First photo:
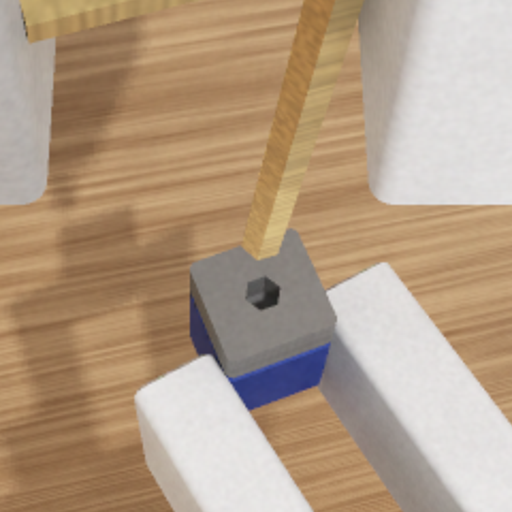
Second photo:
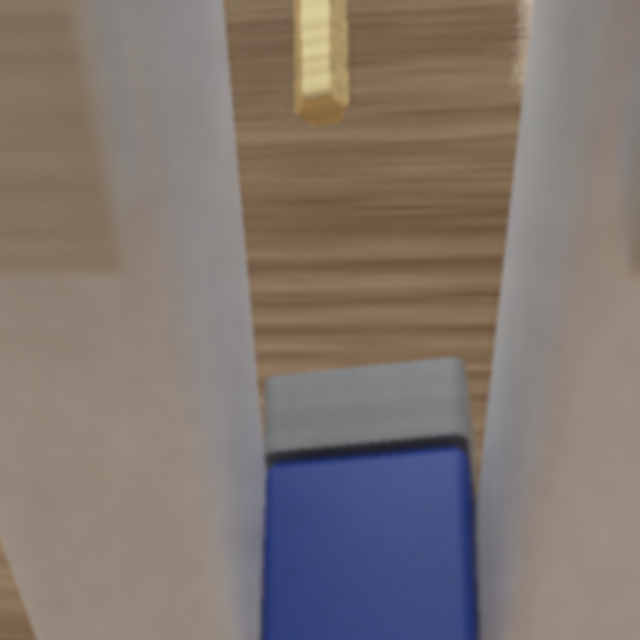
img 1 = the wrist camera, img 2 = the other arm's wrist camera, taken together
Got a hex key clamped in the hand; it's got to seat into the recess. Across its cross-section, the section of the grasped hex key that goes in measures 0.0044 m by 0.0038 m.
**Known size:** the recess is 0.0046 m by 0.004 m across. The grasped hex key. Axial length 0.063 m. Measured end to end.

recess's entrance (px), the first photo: [262, 293]
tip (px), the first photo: [261, 241]
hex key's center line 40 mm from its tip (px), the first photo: [312, 70]
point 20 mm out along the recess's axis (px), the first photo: [272, 222]
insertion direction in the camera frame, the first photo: [0.01, 0.43, 0.90]
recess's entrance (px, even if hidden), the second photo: [375, 423]
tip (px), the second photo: [321, 110]
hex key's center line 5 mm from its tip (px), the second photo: [320, 56]
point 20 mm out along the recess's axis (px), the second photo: [372, 208]
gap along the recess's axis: 26 mm
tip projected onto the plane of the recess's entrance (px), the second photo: [321, 393]
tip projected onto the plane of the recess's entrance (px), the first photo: [250, 333]

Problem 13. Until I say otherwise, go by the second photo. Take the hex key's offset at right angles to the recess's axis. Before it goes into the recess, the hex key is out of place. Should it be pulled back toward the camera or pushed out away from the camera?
Pushed out

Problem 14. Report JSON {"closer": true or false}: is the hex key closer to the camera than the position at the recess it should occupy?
{"closer": true}

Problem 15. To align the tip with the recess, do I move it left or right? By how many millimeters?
right, 4 mm

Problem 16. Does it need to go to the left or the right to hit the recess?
right

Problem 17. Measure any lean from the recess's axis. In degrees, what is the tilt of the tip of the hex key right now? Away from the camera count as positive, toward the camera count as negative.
+6°

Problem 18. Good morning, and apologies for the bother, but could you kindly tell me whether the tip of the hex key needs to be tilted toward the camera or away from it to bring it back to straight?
Toward

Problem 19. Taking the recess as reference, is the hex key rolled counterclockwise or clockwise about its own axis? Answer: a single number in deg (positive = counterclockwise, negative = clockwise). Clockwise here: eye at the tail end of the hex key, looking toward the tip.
-4

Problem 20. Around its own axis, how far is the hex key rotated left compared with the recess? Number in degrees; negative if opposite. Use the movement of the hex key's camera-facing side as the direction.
4

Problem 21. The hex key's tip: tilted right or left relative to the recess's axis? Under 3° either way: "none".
none

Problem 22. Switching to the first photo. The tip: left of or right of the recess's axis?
left

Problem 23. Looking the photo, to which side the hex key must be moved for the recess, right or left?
Right

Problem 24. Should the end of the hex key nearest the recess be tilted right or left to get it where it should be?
right

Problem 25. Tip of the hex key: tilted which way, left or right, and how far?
3° to the left
